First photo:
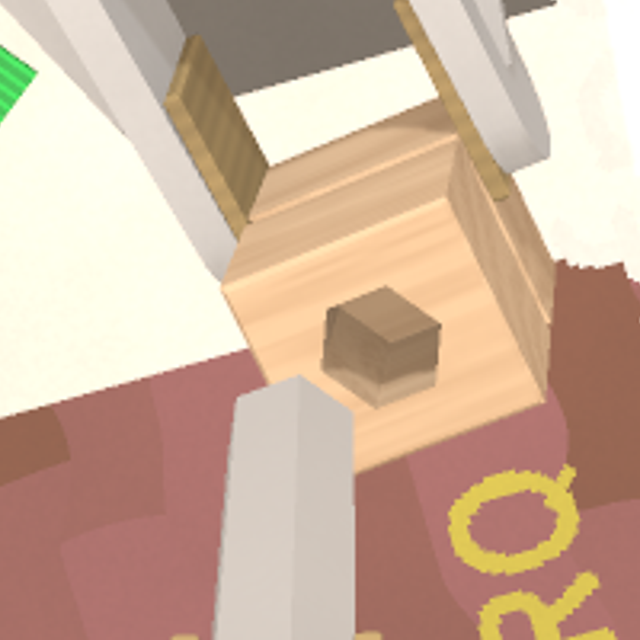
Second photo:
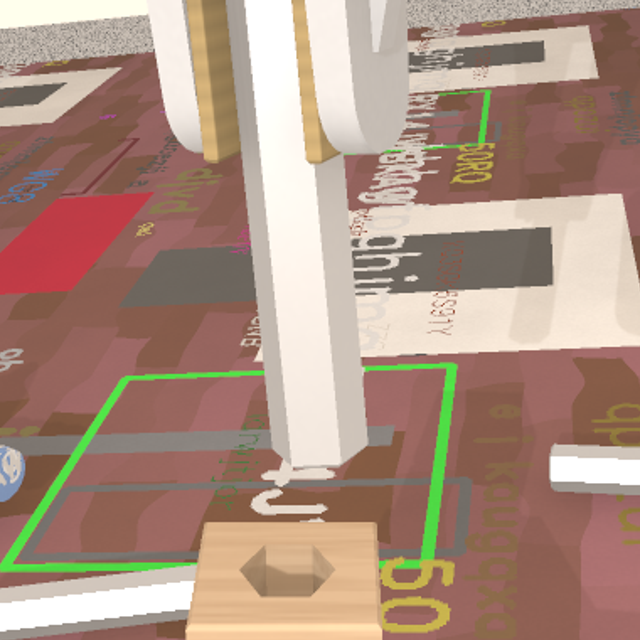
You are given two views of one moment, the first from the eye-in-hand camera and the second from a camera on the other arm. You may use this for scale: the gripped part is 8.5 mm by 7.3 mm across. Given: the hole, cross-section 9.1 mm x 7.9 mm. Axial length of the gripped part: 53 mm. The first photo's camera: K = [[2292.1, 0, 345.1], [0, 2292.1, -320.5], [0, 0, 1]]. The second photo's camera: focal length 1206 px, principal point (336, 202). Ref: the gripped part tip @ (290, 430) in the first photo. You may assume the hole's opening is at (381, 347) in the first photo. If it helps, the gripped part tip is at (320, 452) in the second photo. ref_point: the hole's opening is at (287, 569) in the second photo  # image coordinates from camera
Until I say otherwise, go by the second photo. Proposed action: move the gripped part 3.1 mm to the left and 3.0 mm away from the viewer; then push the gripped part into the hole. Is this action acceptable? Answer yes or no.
No. Tilt the gripped part's rear end 4.6 degrees to the right and 6.4 degrees toward the viewer, pivoting on its leading end. Roll it 3.7 degrees anticlockwise, as seen from its rear end. Then make that move, and guide it straight in.
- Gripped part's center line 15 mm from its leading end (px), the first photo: (284, 577)
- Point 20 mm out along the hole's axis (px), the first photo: (345, 498)
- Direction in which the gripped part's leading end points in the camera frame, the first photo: [0.00, -0.23, 0.97]
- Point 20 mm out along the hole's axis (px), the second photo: (284, 380)
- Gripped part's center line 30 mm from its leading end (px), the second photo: (288, 115)
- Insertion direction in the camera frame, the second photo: [0.00, 0.94, 0.34]
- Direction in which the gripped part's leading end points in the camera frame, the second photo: [0.08, 0.97, 0.23]
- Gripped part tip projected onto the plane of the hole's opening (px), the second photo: (321, 589)
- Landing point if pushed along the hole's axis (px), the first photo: (321, 328)
